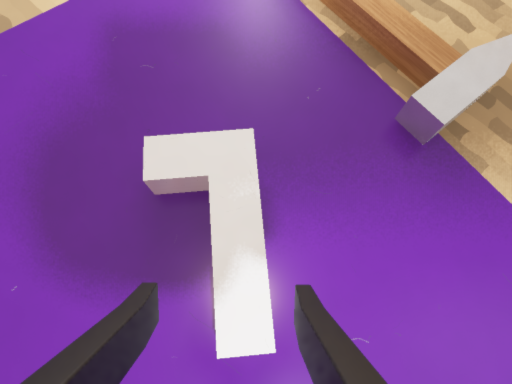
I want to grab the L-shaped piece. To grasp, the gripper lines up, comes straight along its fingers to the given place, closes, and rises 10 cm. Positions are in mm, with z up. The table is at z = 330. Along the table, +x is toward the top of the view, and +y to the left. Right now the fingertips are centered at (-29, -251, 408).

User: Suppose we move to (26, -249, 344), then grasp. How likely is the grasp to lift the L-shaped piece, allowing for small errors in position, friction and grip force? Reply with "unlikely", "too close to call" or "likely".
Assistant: likely
